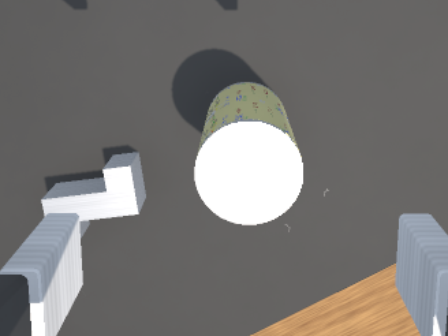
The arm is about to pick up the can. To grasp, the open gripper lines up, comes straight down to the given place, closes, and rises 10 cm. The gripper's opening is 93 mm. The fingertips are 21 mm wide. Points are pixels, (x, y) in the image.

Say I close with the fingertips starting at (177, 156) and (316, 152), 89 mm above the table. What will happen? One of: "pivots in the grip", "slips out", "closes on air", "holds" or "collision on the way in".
holds
